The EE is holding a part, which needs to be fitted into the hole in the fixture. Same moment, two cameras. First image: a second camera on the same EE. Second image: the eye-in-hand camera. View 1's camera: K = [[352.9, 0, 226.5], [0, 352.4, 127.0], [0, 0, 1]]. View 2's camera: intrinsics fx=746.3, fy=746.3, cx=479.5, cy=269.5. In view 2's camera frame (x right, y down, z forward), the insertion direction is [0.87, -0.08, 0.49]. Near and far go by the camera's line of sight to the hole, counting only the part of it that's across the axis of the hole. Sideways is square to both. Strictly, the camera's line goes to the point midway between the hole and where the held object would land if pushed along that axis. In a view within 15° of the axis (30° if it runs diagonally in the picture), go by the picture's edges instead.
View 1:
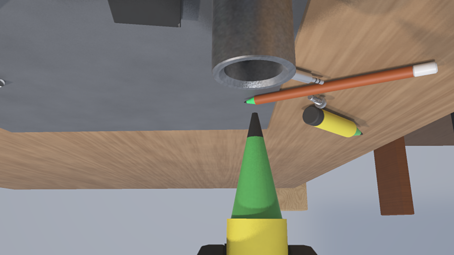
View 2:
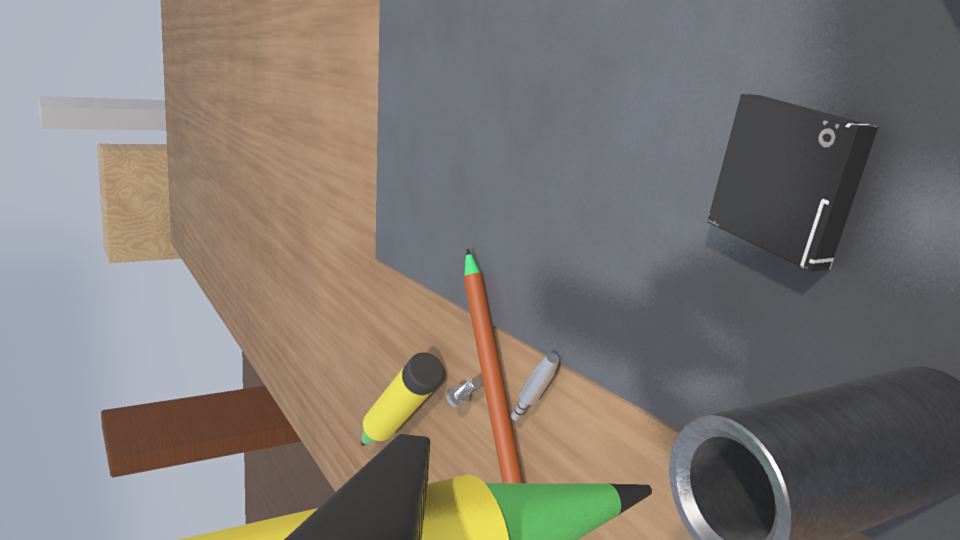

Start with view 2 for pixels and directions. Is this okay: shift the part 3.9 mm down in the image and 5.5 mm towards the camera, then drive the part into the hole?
Yes. It's already straight, so go ahead.
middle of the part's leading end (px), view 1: (254,113)
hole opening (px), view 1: (253,75)
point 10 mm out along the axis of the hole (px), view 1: (254,106)
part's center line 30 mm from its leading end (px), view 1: (256,211)
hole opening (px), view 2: (722,493)
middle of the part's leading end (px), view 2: (648,489)
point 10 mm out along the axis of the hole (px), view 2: (677,507)
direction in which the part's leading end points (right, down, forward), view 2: [0.87, -0.06, 0.49]
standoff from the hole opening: 10.0 mm
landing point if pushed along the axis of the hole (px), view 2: (692,476)
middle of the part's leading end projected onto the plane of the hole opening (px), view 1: (254,83)
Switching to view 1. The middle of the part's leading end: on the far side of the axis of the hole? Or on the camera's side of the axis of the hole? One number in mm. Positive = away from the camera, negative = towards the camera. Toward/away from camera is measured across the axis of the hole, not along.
+6.7
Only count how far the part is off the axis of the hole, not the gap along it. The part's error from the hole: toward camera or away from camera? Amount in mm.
Away from camera, 6.7 mm.
